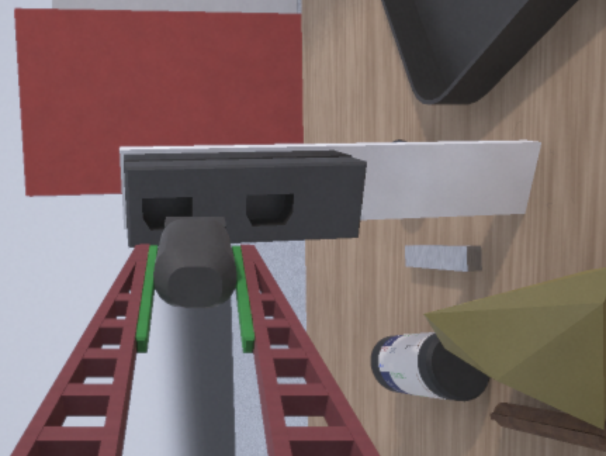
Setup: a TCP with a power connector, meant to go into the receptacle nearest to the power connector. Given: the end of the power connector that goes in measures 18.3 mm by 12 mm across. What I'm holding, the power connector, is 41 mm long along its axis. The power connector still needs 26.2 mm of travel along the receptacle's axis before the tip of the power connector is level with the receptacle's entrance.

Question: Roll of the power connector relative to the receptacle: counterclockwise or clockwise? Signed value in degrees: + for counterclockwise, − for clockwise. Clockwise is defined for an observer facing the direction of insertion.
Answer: 0
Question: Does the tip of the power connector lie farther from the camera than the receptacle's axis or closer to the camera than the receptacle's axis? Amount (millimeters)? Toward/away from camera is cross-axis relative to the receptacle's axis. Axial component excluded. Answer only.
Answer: 2.5 mm farther
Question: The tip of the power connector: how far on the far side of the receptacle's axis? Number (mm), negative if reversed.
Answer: 2.5
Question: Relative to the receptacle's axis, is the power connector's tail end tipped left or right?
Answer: Left
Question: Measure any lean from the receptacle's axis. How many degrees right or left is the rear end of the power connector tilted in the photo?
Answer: 7° left.
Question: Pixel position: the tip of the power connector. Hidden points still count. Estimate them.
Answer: (195, 234)
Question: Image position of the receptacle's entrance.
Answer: (167, 213)
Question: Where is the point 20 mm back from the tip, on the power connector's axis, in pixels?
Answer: (195, 256)
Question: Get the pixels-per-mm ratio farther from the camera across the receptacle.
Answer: 2.6
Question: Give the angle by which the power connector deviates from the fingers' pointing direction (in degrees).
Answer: 14
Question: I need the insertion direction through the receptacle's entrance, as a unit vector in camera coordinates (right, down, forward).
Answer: [-0.13, -0.31, 0.94]
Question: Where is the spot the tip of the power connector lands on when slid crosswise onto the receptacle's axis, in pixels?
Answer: (173, 234)
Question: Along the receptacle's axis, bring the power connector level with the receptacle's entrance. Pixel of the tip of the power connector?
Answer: (185, 214)
